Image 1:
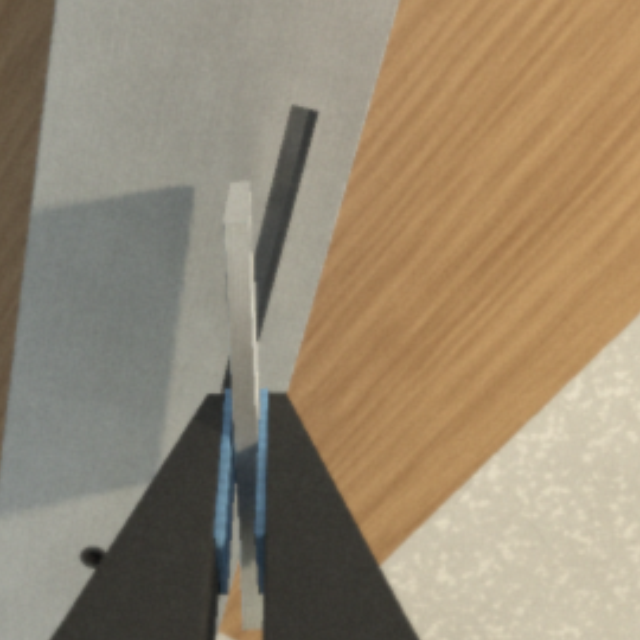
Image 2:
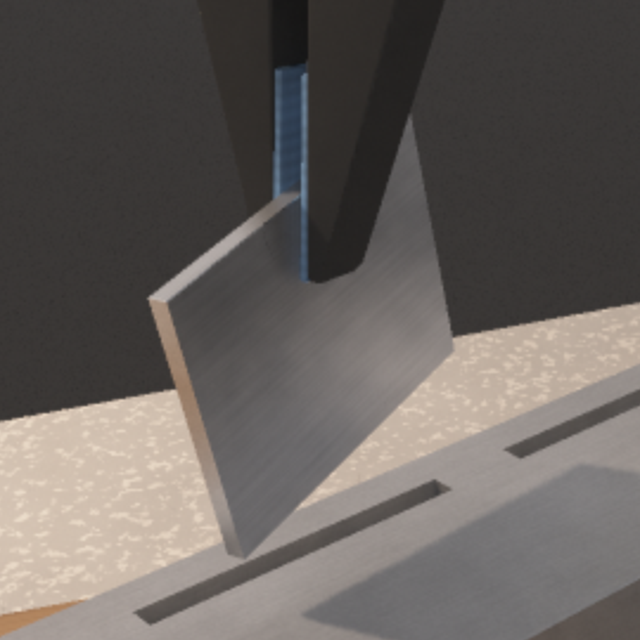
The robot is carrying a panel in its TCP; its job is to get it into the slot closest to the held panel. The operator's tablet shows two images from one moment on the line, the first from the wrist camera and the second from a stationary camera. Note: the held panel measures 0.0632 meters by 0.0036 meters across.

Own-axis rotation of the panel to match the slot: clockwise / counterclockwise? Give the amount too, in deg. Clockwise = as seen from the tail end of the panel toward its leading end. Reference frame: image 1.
Clockwise, 15°
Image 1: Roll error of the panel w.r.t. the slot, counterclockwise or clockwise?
Counterclockwise
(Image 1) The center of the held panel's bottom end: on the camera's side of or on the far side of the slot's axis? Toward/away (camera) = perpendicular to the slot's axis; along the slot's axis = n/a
Far side
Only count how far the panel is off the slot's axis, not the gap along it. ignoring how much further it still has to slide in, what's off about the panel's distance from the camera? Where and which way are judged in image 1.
it's too far
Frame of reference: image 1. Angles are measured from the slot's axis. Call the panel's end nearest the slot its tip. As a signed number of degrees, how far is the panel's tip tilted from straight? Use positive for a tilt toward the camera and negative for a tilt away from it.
-12°
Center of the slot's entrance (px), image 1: (264, 267)
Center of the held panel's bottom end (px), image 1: (247, 349)
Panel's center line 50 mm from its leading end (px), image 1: (246, 440)
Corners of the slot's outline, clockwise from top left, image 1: (291, 104), (319, 111), (241, 405), (218, 400)
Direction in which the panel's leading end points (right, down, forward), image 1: [-0.03, -0.34, 0.94]
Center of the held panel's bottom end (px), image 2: (349, 446)
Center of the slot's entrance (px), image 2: (302, 547)
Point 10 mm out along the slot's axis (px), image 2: (299, 497)
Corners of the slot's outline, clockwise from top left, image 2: (132, 612), (434, 479), (453, 489), (150, 625)
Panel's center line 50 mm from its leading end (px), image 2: (288, 196)
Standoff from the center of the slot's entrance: 16.4 mm
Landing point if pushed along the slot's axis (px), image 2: (353, 526)
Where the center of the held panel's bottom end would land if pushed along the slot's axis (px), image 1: (249, 313)
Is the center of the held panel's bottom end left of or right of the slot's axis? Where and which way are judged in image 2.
Right
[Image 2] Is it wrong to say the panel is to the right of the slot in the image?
No
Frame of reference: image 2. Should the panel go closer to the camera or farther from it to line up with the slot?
Closer
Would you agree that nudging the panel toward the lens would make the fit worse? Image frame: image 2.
No
